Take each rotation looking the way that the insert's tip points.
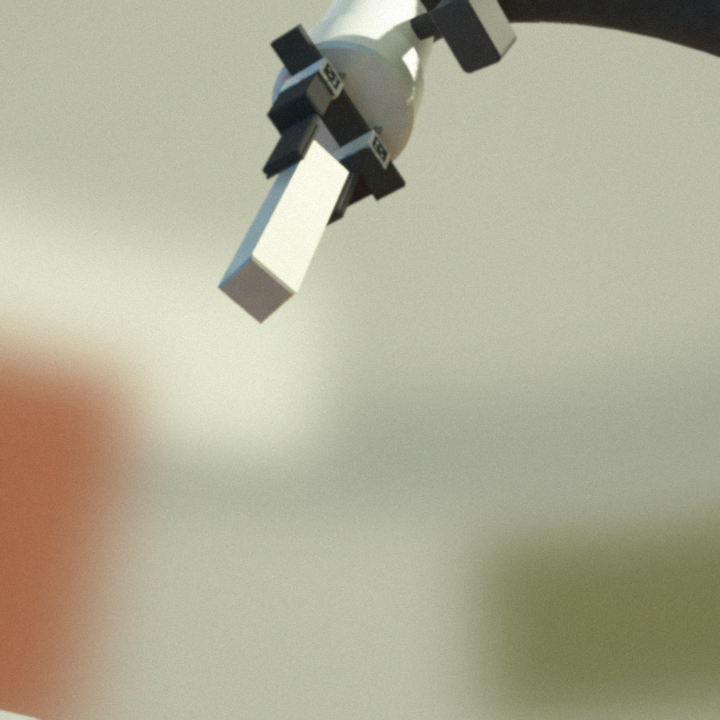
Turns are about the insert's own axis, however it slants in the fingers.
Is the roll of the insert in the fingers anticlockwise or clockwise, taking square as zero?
Clockwise
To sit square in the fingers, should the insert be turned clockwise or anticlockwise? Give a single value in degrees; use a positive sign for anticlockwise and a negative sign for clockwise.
+14
